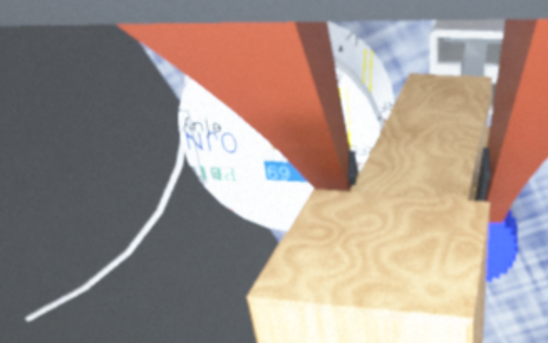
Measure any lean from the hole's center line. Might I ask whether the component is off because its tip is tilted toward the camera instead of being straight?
Yes

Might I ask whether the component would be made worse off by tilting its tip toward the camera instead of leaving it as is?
Yes

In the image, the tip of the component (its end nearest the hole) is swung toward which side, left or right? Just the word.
right

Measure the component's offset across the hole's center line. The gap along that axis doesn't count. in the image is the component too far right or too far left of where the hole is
too far left

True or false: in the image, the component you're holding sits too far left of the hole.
True

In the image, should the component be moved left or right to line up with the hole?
Right
